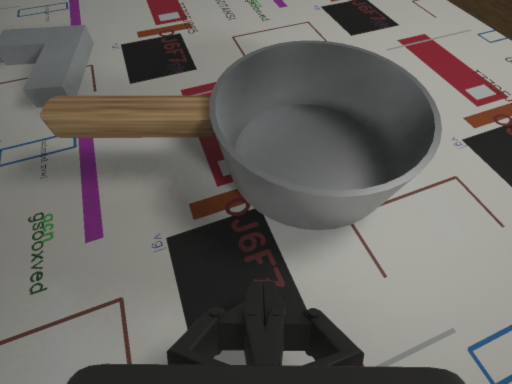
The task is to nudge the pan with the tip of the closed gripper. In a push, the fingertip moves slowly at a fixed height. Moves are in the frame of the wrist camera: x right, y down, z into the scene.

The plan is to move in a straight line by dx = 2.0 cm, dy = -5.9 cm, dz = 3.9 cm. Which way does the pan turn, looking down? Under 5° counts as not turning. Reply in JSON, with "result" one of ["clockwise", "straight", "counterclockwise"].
{"result": "straight"}

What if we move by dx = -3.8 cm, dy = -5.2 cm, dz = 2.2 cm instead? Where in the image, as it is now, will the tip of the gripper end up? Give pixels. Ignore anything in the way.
(196, 190)

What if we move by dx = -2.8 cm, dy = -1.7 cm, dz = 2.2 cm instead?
(213, 250)

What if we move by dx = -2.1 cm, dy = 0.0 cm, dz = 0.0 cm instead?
(221, 293)

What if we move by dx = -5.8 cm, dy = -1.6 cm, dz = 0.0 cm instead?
(147, 260)

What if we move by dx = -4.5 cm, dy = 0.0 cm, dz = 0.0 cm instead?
(173, 293)

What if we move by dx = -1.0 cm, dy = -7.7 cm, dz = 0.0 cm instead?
(243, 138)
